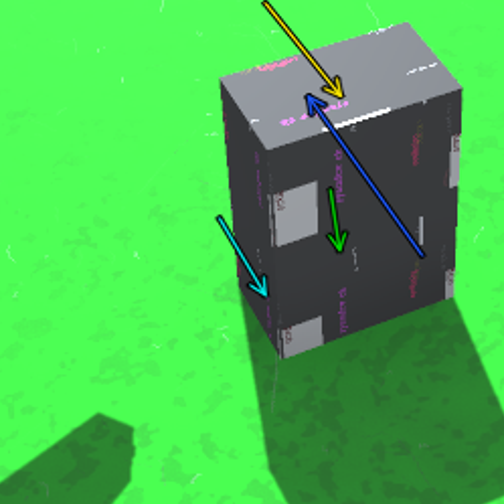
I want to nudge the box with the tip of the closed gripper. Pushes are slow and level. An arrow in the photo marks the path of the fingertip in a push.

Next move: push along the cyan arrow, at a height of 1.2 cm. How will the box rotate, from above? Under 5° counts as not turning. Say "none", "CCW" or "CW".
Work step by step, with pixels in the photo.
The push goes from [219, 218] to [265, 294].
In the photo, it goes mostly down.
The center of mass is at [343, 193]. Projected to the push's height, it's at [345, 267].
The push's line passes left of the center of mass.
Pushing down, left of the center of mass, turns it counterclockwise.
Answer: CCW
